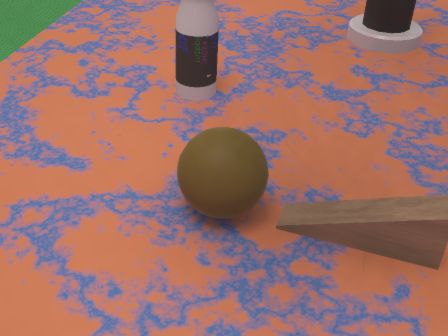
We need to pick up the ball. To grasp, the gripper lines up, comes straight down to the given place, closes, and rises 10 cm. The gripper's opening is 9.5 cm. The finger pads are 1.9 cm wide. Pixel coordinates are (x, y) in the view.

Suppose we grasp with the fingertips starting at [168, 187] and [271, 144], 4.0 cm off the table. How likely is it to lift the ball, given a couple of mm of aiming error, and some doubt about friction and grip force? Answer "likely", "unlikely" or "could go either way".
likely
